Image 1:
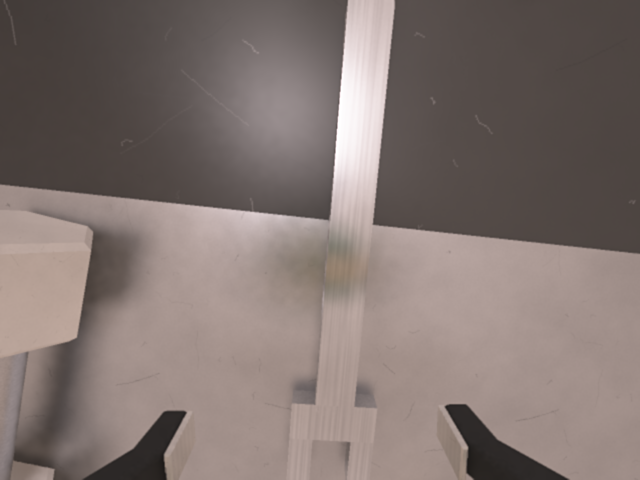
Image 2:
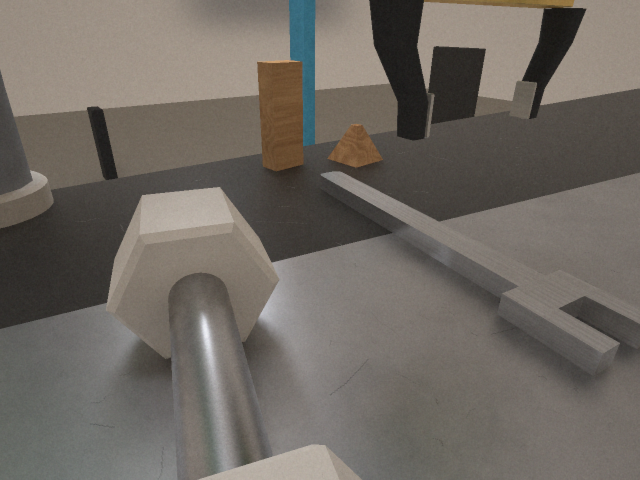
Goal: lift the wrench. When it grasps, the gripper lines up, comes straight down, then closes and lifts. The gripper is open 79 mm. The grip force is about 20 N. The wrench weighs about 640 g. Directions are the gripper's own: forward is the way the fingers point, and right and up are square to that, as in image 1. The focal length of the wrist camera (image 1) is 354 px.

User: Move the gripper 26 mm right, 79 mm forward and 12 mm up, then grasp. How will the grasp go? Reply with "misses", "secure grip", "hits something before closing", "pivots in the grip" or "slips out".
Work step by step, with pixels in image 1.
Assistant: Open fingertips: [290, 304] and [435, 301]
Their height above the table: 8 mm
Way in: clear.
The fingers overlap it by 5 mm from their tips.
Width at the pads: 21 mm
Once gripped, the pads press on it head-on.
Weight: about 640 g
Center of mass: [344, 284], 11 mm horizontally from the middle of where it's gripped
The pads can hold that.
Answer: secure grip
